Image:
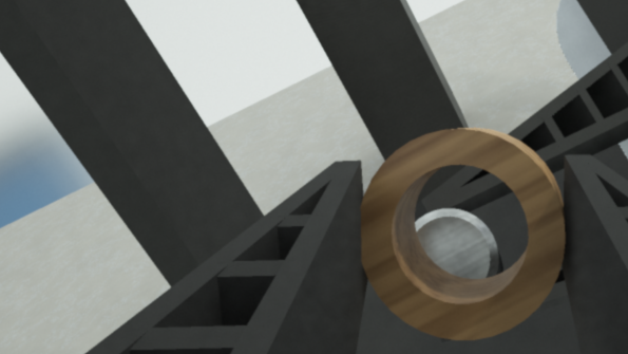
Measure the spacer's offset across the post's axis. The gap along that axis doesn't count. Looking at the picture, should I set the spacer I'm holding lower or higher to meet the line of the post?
lower

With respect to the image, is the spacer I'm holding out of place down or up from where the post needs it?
up

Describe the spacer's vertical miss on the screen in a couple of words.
Too far up

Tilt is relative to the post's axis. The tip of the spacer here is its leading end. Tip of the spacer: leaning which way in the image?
Right

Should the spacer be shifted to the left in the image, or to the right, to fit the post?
It should be shifted to the left.

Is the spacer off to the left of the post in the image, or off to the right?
It's off to the right.

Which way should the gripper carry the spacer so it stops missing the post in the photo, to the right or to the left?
It should carry it to the left.

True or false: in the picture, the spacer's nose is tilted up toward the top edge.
True

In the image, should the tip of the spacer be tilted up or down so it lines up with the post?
down
